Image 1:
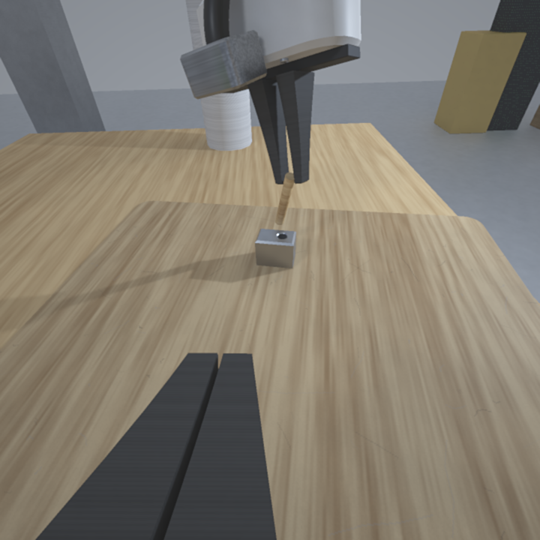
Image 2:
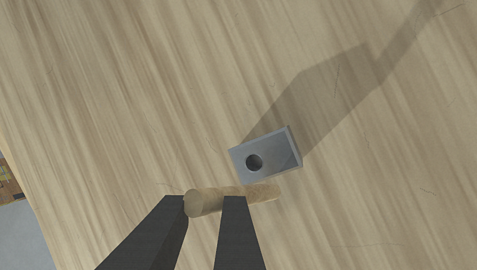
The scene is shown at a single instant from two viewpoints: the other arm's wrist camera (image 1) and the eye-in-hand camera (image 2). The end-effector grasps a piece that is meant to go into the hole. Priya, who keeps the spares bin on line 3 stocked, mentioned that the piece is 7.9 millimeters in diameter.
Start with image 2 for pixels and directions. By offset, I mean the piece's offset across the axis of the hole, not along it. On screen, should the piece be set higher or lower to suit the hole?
higher

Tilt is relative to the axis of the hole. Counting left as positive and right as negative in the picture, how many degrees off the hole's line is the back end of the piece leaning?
18°

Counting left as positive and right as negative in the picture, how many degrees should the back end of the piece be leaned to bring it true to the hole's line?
-18°

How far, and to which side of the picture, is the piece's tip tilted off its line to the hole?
18° to the right

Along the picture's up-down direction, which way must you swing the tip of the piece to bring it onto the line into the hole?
Upward

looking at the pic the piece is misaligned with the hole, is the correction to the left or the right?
to the left

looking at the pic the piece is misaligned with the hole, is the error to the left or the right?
to the right
